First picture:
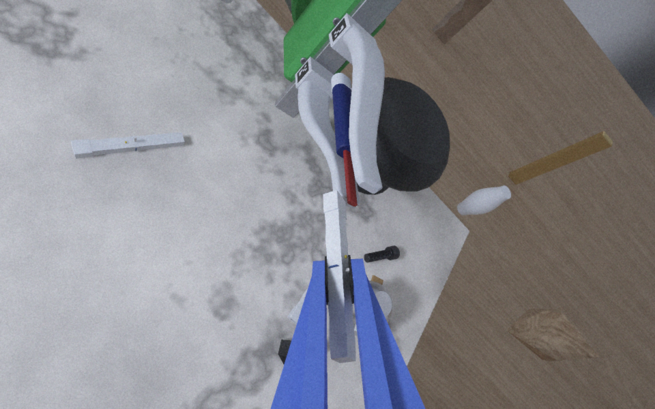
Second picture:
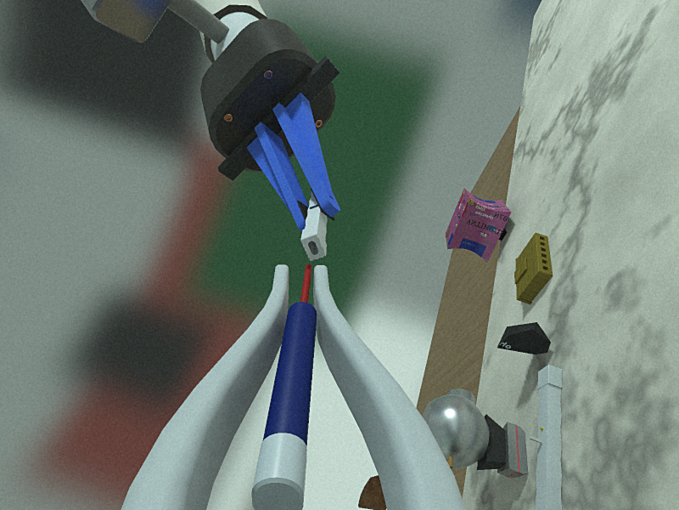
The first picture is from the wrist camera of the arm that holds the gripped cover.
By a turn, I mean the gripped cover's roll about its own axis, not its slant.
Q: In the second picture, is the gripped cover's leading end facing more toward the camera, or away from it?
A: Toward
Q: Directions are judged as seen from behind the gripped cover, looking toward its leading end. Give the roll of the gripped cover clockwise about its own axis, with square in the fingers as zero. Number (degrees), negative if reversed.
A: -22
